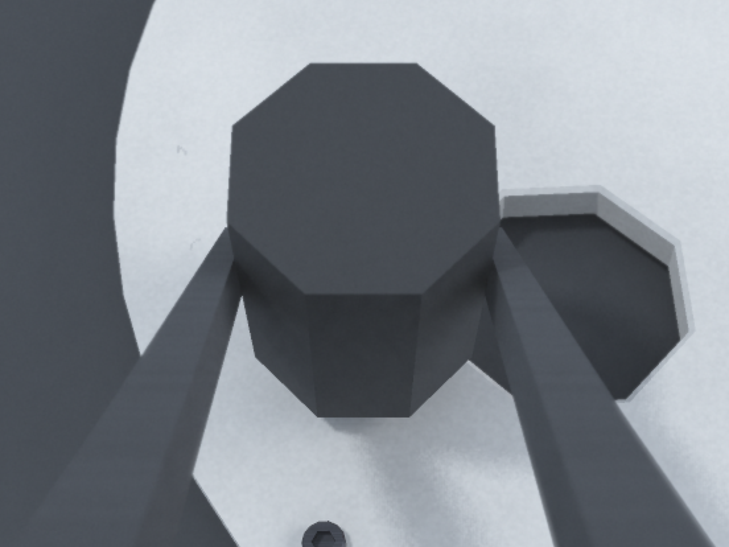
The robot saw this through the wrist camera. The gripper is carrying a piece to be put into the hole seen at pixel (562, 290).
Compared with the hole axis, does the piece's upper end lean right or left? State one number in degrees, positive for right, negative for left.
4
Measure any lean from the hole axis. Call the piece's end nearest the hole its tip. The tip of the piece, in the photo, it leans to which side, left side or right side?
left
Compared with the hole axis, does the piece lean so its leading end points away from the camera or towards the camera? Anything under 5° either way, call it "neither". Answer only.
neither
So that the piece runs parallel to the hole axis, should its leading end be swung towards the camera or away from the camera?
towards
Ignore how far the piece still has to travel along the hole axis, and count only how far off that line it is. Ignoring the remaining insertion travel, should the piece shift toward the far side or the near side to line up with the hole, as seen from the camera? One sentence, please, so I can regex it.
It should shift toward the far side.
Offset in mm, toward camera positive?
6.8 mm
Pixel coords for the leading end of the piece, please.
[363, 316]
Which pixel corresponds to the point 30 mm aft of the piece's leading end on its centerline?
[363, 198]
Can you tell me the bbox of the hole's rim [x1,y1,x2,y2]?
[441, 189, 687, 400]
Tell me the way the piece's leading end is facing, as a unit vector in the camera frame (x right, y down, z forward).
[0.00, 0.45, 0.89]
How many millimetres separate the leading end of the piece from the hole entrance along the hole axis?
4.3 mm
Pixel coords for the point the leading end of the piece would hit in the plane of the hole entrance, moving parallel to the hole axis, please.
[365, 331]
